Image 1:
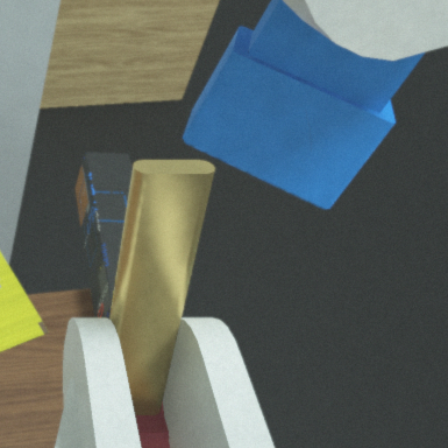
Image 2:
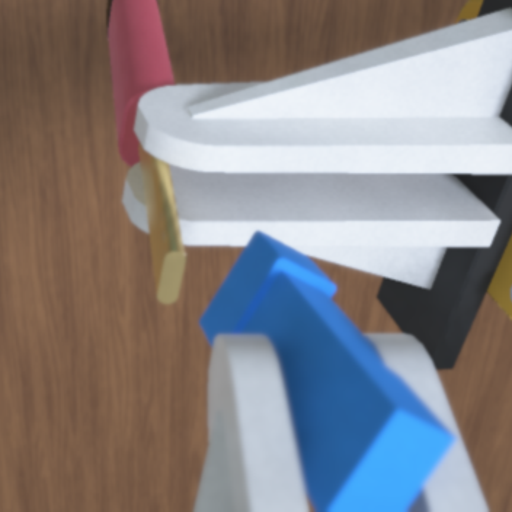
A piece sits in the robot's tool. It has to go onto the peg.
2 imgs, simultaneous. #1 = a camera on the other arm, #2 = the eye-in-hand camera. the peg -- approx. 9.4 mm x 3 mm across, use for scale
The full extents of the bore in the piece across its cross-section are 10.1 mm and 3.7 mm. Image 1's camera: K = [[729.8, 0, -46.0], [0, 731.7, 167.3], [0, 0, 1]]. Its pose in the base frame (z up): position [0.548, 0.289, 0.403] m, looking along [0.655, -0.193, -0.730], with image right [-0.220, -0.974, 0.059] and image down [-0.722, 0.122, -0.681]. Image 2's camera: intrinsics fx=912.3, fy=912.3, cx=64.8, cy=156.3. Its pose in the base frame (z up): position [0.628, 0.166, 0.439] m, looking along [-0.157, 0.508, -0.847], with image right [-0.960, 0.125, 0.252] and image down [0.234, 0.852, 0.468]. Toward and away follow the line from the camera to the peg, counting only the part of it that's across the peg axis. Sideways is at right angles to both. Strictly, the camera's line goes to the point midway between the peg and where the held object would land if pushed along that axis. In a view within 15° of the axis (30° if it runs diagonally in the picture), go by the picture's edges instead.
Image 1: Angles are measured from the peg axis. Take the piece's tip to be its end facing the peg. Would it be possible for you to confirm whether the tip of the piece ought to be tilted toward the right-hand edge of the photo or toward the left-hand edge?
It ought to be tilted toward the right-hand edge.

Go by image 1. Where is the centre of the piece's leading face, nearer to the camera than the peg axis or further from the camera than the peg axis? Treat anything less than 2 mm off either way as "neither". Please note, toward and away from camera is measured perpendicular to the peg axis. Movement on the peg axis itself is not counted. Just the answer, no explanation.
nearer

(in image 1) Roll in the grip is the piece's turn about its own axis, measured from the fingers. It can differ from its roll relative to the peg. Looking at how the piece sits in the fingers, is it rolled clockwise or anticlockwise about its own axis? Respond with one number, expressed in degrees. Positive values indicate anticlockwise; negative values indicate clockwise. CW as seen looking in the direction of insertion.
-30

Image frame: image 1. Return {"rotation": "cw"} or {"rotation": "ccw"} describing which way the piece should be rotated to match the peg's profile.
{"rotation": "ccw"}

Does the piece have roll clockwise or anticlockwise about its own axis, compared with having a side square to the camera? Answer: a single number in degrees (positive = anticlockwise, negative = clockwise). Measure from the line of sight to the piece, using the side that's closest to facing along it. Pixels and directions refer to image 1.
10
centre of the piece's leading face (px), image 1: (255, 158)
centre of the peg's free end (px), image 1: (173, 166)
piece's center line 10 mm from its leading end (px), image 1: (311, 73)
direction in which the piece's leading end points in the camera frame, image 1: [-0.28, 0.78, 0.56]
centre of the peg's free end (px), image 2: (171, 278)
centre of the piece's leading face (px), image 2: (252, 289)
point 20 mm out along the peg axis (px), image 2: (186, 381)
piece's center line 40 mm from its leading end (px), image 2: (378, 465)
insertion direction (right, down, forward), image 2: [0.01, -0.51, 0.86]
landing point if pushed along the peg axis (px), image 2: (244, 257)
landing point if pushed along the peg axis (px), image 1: (240, 214)

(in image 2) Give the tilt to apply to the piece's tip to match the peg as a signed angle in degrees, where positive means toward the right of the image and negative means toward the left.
+9°

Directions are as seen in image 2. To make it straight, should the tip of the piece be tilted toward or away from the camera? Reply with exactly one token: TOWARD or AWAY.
TOWARD

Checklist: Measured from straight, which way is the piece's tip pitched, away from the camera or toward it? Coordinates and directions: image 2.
The tip is pitched 15° away from the camera.
